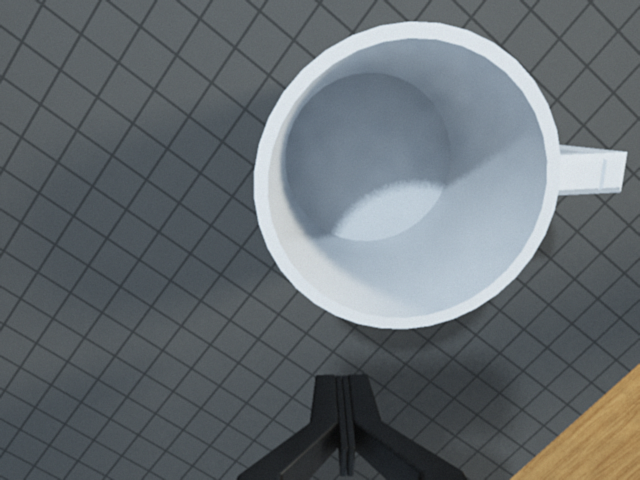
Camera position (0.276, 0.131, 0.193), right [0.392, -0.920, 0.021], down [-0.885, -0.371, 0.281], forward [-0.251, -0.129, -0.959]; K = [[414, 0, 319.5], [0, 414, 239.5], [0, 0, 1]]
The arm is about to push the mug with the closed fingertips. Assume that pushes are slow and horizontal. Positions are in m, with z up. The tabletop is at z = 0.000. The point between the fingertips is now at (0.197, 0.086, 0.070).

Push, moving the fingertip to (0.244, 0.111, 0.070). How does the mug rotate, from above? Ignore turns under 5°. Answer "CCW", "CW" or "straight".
CW
